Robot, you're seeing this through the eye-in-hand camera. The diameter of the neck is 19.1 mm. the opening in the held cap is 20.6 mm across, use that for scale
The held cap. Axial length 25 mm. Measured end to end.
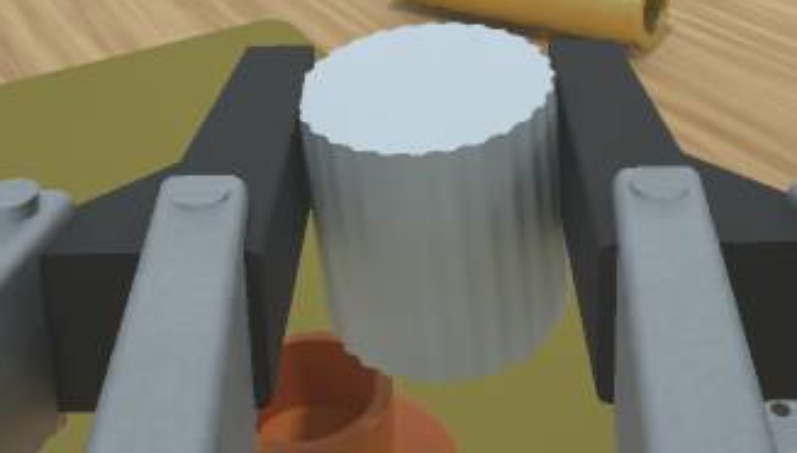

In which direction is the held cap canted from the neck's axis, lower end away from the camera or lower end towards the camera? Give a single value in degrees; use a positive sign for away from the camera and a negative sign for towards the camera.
2.6

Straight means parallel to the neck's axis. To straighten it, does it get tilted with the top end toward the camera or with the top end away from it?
Top away

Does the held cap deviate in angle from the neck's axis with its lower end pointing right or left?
right

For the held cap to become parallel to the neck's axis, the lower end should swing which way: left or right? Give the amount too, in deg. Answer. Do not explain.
3.3 deg left
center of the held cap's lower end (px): [448, 291]
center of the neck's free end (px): [305, 387]
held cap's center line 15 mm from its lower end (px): [434, 171]
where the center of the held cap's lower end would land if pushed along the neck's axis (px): [452, 378]
